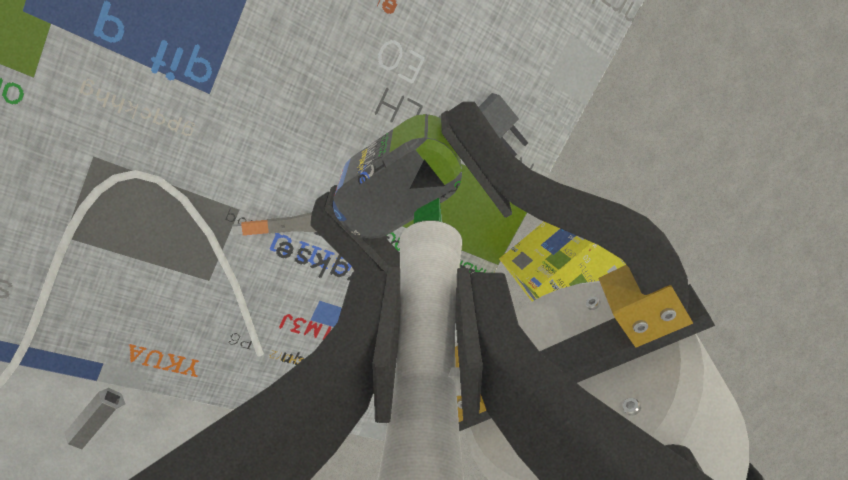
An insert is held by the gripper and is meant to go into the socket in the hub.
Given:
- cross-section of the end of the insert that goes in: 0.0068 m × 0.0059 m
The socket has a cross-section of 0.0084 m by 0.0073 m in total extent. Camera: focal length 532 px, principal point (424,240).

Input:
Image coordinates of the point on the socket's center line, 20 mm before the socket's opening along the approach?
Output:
(424,226)

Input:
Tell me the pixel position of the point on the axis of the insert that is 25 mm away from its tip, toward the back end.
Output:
(428,292)

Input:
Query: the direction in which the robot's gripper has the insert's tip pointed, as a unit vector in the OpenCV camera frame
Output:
[0.04, -0.68, 0.73]

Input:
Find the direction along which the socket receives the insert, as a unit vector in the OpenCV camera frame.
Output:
[0.02, -0.57, 0.82]

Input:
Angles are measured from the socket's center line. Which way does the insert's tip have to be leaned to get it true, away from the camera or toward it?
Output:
Away

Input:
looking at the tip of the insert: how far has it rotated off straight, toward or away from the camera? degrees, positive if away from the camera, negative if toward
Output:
-8°

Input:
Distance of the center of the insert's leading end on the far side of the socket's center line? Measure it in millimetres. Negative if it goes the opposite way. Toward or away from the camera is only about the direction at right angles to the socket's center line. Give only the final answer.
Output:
4.0

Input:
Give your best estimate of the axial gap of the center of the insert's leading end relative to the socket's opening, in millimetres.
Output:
6.3 mm

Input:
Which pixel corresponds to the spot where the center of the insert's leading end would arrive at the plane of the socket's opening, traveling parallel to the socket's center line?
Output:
(432,193)

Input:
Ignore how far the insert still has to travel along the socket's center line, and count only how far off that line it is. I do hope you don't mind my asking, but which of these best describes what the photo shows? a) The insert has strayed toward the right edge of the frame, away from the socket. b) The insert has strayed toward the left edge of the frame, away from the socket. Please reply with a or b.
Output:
a

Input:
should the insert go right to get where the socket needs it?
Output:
no

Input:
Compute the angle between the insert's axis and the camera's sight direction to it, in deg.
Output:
39°

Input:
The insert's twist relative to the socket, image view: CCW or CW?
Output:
CW

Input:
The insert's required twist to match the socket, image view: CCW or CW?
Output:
CCW

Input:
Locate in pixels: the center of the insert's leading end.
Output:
(432,207)

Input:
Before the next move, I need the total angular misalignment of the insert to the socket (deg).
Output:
8°
